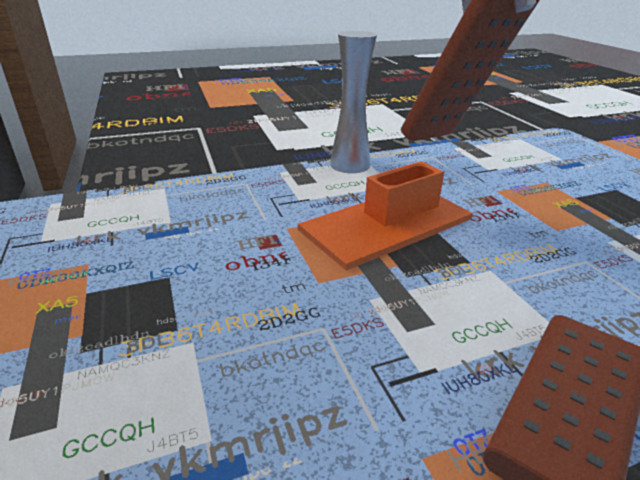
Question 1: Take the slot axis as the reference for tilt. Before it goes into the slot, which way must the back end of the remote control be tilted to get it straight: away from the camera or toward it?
The back end must be tilted 14° away from the camera.
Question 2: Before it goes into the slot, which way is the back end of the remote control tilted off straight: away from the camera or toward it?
The back end is tilted 14° toward the camera.
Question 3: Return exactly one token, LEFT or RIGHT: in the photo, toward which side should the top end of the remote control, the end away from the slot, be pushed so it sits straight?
LEFT
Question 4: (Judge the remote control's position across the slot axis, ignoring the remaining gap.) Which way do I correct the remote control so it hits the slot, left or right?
left
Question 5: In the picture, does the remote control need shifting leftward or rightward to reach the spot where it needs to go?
It needs shifting leftward.
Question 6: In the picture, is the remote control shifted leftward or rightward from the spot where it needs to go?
It's shifted rightward.
